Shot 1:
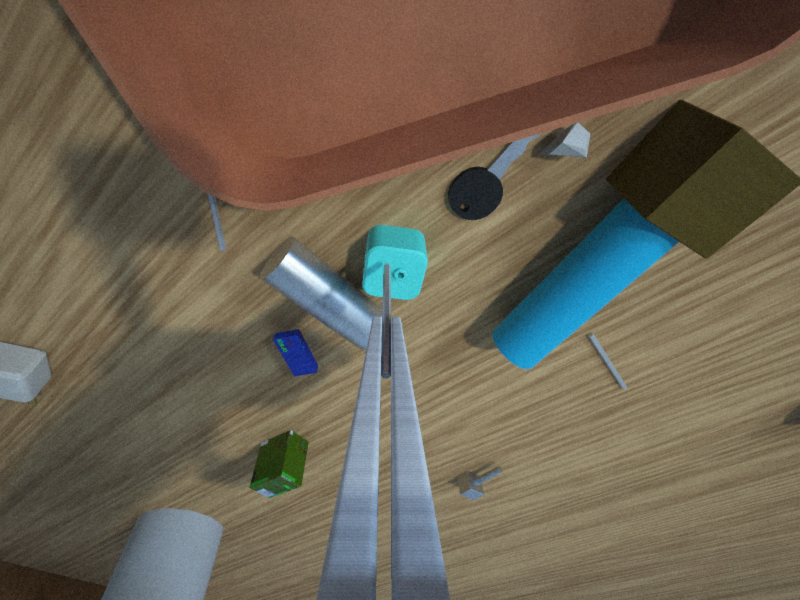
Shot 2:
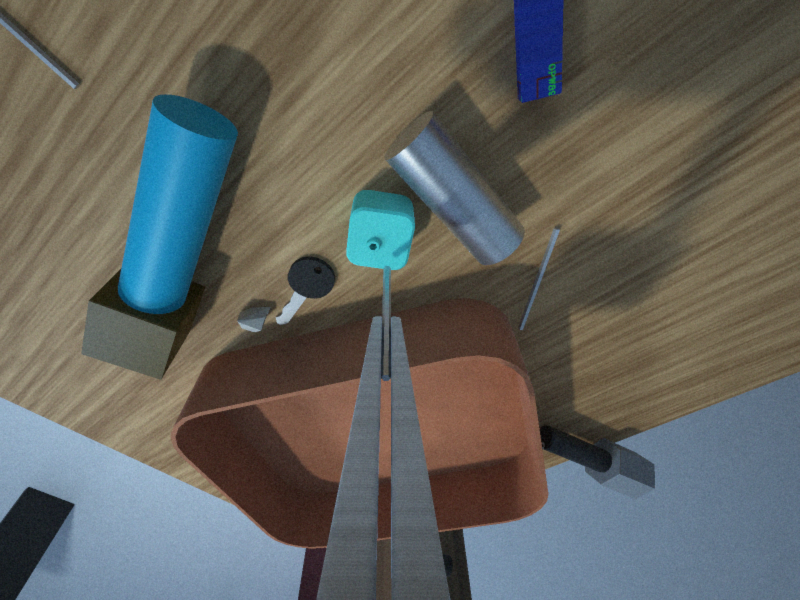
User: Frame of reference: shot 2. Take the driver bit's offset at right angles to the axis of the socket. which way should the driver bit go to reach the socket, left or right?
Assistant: left
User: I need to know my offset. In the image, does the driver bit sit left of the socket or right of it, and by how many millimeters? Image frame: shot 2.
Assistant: Right of it, 6.3 mm
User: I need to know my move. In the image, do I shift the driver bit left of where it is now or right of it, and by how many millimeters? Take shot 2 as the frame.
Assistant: Left of it, 6.3 mm
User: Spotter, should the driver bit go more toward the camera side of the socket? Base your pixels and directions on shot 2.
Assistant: Yes
